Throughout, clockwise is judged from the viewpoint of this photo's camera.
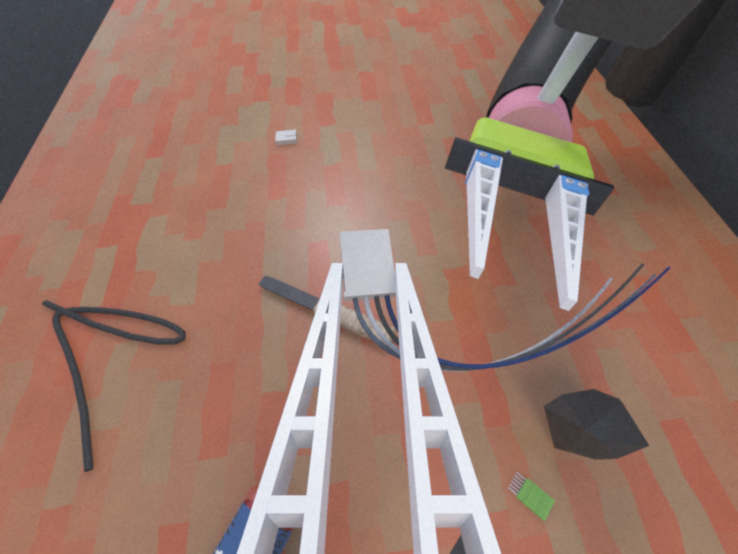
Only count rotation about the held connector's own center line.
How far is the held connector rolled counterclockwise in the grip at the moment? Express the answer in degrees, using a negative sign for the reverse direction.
-5.5
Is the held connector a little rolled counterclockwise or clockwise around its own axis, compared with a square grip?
Clockwise
